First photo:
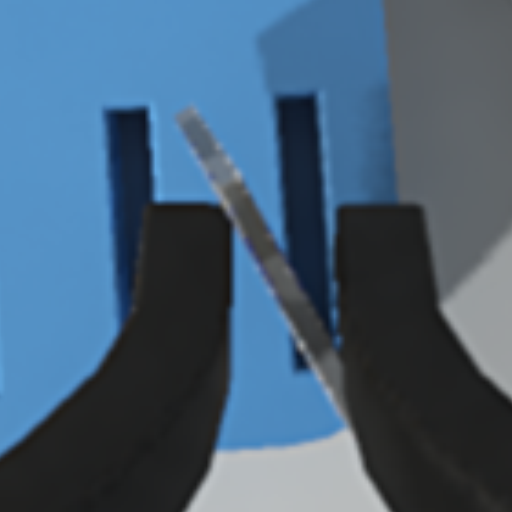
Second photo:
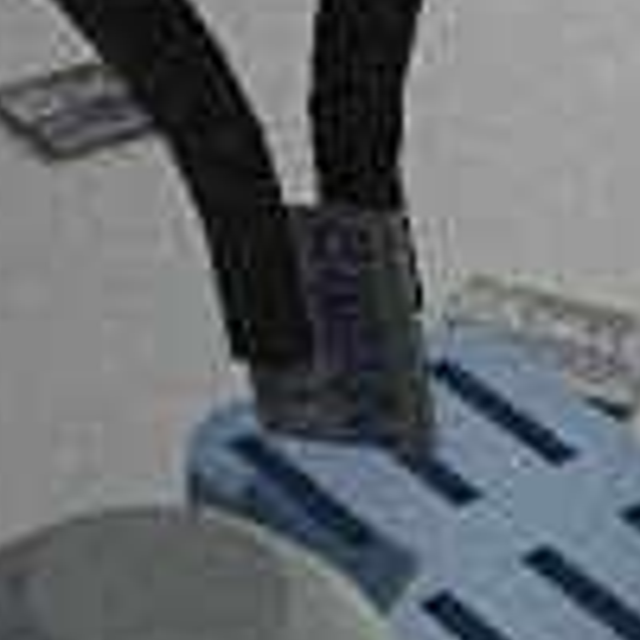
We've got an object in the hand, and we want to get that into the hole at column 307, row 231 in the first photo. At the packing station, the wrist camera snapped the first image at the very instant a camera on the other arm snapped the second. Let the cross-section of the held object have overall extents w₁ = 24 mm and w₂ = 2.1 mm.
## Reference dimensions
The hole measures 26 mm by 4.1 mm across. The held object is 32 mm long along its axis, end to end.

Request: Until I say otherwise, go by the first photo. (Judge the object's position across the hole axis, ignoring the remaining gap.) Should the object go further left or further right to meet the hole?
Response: right
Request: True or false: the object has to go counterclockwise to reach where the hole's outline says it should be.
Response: False.
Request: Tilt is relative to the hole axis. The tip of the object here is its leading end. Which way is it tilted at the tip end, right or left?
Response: left
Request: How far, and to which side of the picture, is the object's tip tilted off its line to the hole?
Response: 8.6° to the left
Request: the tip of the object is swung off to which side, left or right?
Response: left
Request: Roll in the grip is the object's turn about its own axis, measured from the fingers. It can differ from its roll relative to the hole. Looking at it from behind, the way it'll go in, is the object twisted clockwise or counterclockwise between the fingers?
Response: counterclockwise
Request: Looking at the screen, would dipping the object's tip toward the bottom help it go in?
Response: Yes
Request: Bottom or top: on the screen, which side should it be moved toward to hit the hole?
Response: bottom
